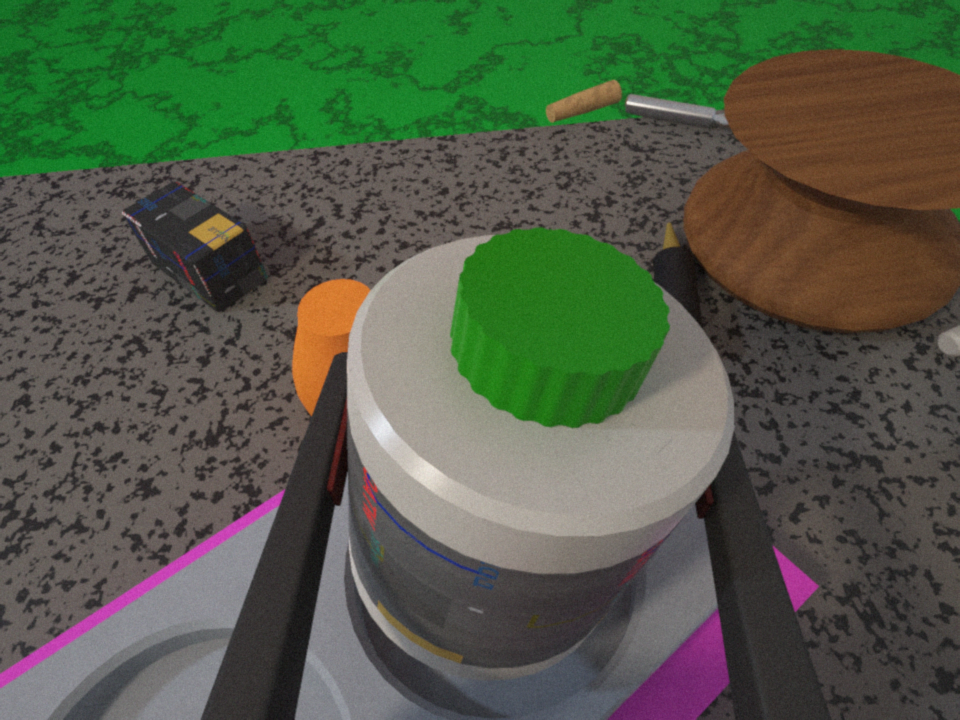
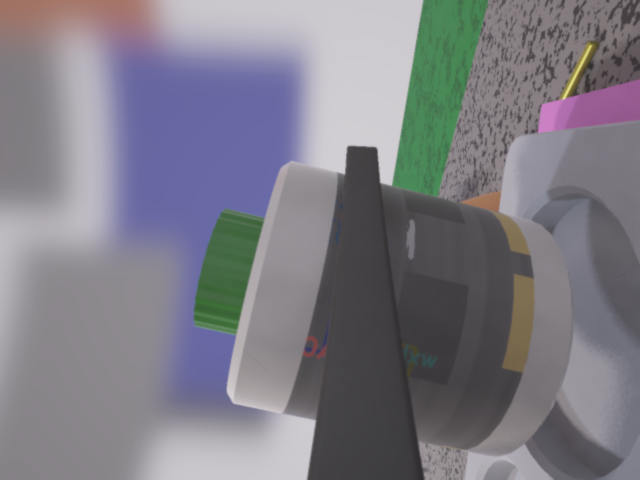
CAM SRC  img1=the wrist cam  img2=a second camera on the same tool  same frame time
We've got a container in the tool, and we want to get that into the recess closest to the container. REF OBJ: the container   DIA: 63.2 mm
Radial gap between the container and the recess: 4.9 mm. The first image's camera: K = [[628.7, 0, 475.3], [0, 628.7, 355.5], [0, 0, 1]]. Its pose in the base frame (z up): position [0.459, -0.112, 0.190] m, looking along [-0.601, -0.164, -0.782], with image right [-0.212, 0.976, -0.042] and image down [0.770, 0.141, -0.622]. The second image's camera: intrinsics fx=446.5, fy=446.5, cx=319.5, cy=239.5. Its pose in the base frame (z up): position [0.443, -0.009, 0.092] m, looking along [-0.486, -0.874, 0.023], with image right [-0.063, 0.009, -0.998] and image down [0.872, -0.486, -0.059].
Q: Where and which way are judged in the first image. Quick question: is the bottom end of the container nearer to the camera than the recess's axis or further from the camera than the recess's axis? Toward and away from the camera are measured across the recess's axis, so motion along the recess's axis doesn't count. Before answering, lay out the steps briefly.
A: The first image: leading end at [482, 540], recess at [493, 555]
The second image: leading end at [501, 332], recess at [550, 327]
Let g be the gap along the axis, d the offset away from the first image's camera, and s the offset to the right in the first image
s ≈ -2.4 mm
In the first image it looks 3.6 mm out along the axis: 0.36 g + 0.93 d + 0.02 s = 3.6
In the second image it looks 12.0 mm out along the axis: 0.9 g + 0.25 d - 0.36 s = 12.0
Solving: g = 12.6 mm, d = -1.0 mm
Final answer: Nearer
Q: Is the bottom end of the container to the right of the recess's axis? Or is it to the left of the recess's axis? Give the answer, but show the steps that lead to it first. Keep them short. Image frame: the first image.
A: Leading end at [482, 540], recess at [493, 555]
Gap along the axis ≈ 12.7 mm
Pushed straight in, it lands at [484, 560]
Its miss has a component of 9.5 px to the left
Scale that way ≈ 3.89 px/mm
Offset = 9.5 / 3.89 = 2.4 mm
Final answer: Left
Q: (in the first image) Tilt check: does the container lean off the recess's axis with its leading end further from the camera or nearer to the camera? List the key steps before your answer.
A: Leading end at [482, 540]
50 mm back along its center line: [524, 416]
If it were straight, that would be at [473, 430]
The difference has a component of 13.4 px further from the camera
At about 4.7 px/mm, that's 13.4 / 4.7 = 2.9 mm
Its rear end leans asin(2.9 / 50) = 3° that way, so its leading end points nearer to the camera
Final answer: Nearer
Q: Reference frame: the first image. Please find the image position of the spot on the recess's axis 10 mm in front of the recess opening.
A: [492, 540]
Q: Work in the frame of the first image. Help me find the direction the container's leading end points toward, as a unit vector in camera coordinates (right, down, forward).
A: [-0.14, 0.67, 0.73]
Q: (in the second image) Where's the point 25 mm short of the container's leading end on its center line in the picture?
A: [414, 312]
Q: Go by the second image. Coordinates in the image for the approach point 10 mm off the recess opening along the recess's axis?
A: [513, 325]
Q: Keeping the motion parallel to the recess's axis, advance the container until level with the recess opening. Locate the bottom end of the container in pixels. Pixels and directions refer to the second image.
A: [547, 335]
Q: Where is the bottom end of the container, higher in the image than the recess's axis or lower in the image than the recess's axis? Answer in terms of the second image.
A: Lower
